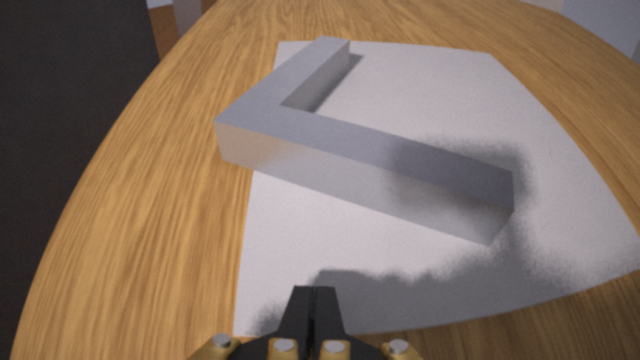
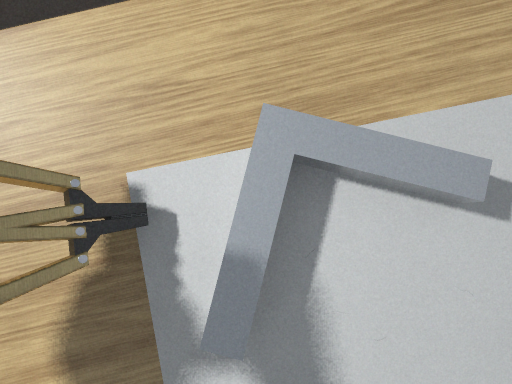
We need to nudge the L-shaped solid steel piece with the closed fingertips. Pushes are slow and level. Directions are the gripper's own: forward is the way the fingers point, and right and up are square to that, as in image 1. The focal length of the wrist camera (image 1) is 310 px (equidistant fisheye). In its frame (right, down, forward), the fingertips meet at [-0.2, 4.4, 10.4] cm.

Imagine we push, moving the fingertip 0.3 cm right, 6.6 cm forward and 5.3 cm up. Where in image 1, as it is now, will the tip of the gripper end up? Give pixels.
[325, 149]

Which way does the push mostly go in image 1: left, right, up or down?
up

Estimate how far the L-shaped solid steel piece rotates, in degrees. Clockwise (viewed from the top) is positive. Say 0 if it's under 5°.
0

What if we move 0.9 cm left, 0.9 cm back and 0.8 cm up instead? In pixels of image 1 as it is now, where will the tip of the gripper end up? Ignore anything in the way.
[286, 294]
